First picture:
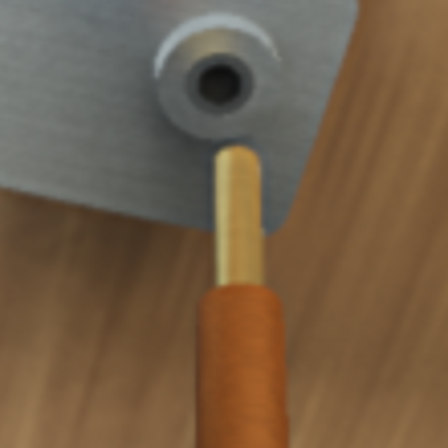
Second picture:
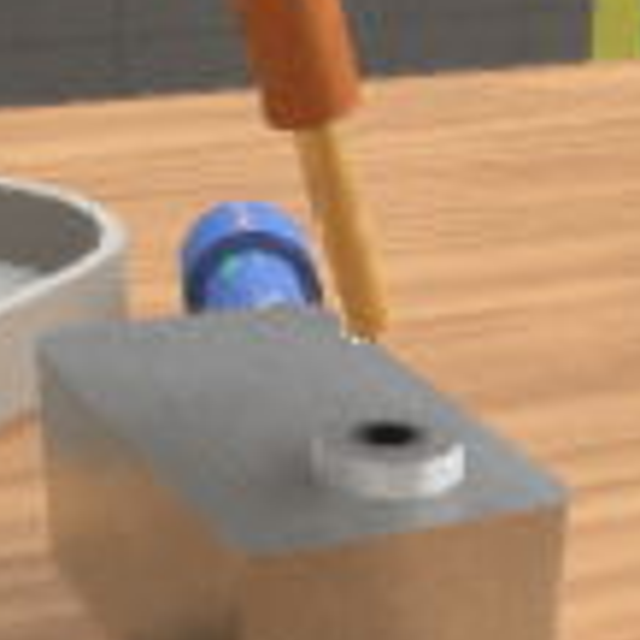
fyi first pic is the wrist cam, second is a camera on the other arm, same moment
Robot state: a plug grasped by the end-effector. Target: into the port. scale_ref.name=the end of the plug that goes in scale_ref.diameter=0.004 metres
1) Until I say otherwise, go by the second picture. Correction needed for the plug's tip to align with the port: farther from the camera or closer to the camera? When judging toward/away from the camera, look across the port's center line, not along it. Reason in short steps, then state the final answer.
The second picture: tip at [371, 332], port at [388, 435]
The first picture: tip at [237, 158], port at [219, 84]
Let g be the gap along the axis, d the offset away from the second picture's camera, and s the offset to the right in the second picture
s ≈ -1.6 mm
In the second picture it looks 7.7 mm out along the axis: 0.93 g + 0.37 d = 7.7
In the first picture it looks 6.9 mm out along the axis: 0.44 g - 0.69 d - 0.58 s = 6.9
Solving: g = 9.4 mm, d = -2.7 mm
Final answer: farther
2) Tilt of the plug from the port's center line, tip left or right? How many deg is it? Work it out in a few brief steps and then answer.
Tip at [371, 332]
20 mm back along its center line: [306, 82]
If it were straight, that would be at [376, 63]
The difference has a component of 68.7 px left
At about 13.85 px/mm, that's 68.7 / 13.85 = 5.0 mm
Its rear end leans asin(5.0 / 20) = 14° that way, so its tip points right
Final answer: 14° right
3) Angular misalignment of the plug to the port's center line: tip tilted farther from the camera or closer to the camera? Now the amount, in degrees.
8° farther
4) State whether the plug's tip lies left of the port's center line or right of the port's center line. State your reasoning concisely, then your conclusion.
Tip at [371, 332], port at [388, 435]
Gap along the axis ≈ 9.4 mm
Pushed straight in, it lands at [368, 447]
Its miss has a component of 19.4 px left
Scale that way ≈ 12.32 px/mm
Offset = 19.4 / 12.32 = 1.6 mm
Final answer: left
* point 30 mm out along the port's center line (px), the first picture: [245, 250]
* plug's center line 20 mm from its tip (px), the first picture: [240, 329]
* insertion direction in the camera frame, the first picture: [-0.08, -0.31, 0.95]
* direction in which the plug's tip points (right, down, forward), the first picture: [-0.02, -0.56, 0.83]
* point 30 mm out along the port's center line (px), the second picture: [398, 47]
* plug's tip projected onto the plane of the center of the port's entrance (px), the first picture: [229, 111]
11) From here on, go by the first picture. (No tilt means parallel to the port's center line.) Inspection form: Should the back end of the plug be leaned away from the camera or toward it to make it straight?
The back end should be leaned 16° toward the camera.
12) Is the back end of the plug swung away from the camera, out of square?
Yes
